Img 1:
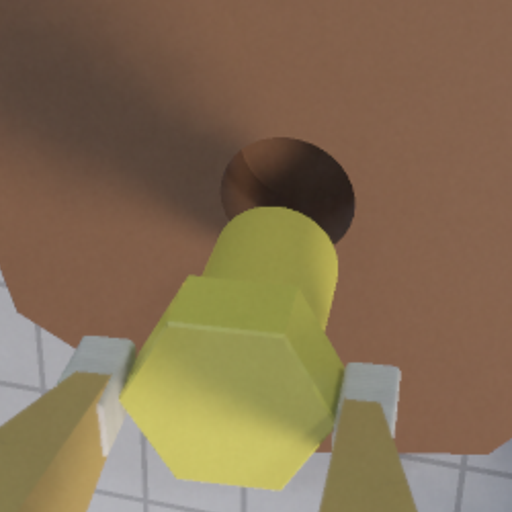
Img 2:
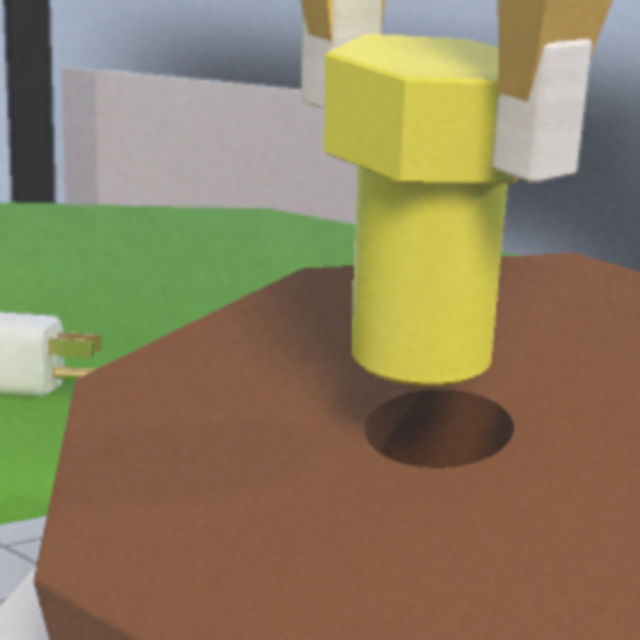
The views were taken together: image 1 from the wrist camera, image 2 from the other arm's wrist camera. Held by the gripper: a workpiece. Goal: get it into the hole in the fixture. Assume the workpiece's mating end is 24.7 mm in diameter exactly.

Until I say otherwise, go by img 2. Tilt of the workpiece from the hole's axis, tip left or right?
left
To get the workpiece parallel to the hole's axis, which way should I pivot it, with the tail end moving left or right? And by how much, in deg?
5.1° left
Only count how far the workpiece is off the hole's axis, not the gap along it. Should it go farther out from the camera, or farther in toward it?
Farther out from the camera, 3 mm.
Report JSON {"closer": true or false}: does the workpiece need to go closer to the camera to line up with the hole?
{"closer": false}
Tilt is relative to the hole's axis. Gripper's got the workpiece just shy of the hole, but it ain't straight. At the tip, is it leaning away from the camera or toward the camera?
Toward
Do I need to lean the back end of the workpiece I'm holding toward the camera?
Yes.
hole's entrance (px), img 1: (287, 200)
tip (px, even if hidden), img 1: (277, 261)
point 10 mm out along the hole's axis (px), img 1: (280, 227)
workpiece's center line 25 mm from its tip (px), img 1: (255, 326)
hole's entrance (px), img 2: (439, 427)
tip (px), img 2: (421, 360)
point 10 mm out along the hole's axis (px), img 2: (438, 380)
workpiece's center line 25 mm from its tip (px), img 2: (429, 222)
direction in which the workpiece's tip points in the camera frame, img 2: [-0.10, 0.85, 0.52]
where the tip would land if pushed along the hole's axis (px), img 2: (424, 436)
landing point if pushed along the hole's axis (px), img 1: (289, 218)
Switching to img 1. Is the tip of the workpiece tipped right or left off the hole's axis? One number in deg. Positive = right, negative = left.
1.7
